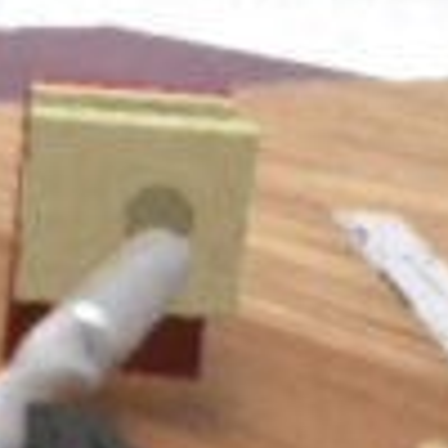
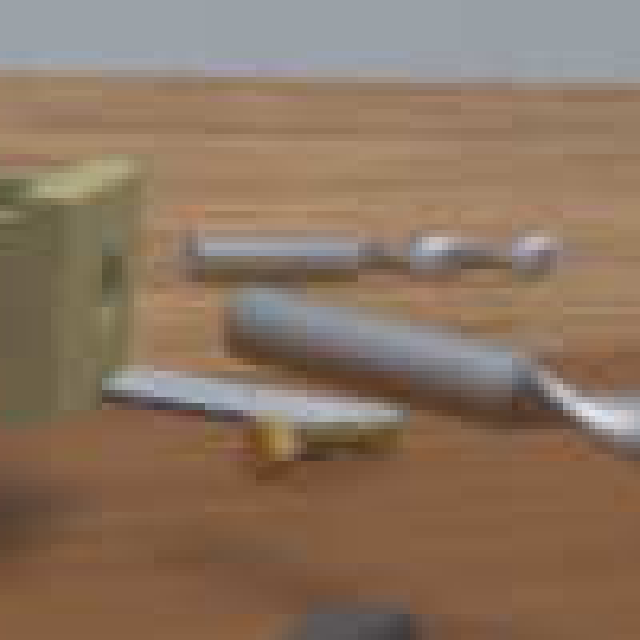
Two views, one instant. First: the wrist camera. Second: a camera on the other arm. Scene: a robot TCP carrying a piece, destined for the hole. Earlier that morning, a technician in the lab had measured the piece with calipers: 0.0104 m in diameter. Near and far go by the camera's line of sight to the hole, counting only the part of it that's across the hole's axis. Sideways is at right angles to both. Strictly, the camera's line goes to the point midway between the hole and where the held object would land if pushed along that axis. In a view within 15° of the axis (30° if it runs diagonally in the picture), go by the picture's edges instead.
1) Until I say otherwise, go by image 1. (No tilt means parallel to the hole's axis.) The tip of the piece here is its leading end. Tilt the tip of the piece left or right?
Left

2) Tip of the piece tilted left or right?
Right

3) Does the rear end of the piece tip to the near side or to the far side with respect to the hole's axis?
near side

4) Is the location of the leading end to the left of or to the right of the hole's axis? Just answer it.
left

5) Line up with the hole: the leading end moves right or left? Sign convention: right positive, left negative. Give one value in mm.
1.9

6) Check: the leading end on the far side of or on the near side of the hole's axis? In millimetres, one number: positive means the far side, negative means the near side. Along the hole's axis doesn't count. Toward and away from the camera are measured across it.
0.5
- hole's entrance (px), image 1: (158, 221)
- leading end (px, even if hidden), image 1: (159, 262)
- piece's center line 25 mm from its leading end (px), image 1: (113, 309)
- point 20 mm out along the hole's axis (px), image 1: (171, 256)
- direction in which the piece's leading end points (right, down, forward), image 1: [0.40, -0.23, 0.89]
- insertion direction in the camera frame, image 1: [0.09, -0.26, 0.96]
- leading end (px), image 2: (238, 320)
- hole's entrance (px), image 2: (109, 289)
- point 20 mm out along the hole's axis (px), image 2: (250, 310)
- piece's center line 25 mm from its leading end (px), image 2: (403, 363)
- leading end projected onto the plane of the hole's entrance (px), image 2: (105, 300)
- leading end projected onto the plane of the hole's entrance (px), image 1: (147, 229)

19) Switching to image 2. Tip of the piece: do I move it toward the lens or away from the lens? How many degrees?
Toward the lens, 18°

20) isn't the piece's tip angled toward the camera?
no
